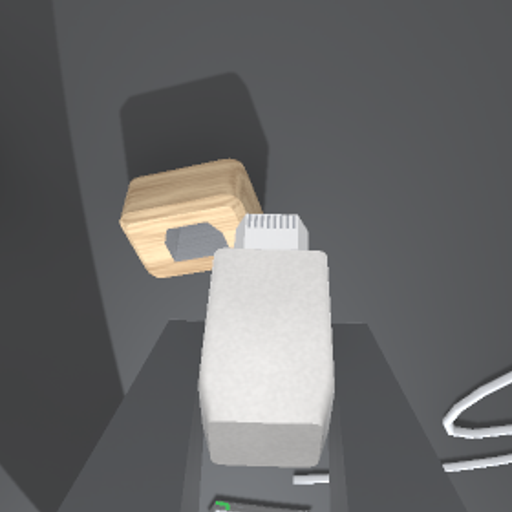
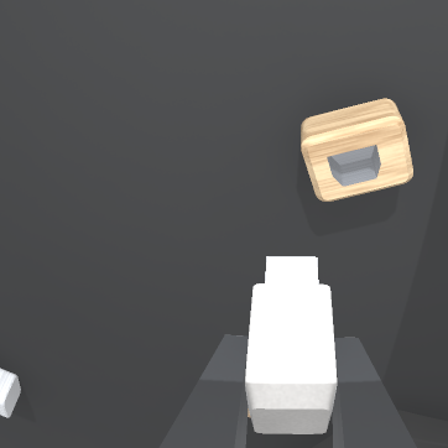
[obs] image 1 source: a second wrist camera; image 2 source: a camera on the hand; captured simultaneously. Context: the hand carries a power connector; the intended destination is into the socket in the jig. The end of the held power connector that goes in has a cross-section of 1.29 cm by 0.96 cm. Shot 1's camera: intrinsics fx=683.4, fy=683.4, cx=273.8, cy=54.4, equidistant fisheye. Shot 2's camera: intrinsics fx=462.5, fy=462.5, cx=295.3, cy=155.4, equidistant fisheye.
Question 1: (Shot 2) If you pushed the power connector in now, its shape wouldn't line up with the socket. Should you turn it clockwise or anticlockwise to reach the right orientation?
Turn it anticlockwise.

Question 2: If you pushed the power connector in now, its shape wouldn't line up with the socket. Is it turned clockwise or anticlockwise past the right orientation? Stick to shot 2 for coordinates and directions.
It's turned clockwise past it.

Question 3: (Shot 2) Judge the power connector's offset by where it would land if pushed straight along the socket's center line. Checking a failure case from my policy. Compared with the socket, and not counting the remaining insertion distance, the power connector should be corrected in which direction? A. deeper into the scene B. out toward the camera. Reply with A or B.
B

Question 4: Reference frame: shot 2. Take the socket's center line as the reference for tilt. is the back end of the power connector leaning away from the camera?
yes

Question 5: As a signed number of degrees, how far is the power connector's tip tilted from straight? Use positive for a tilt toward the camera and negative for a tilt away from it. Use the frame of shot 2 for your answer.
+3°

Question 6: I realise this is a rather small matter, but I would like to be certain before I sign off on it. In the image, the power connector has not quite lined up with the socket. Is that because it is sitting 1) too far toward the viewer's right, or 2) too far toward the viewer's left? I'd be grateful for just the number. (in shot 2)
2

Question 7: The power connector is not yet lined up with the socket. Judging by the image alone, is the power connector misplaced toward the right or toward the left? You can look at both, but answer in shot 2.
Toward the left

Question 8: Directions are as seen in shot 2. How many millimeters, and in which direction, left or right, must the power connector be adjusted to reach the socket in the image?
18.9 mm, right
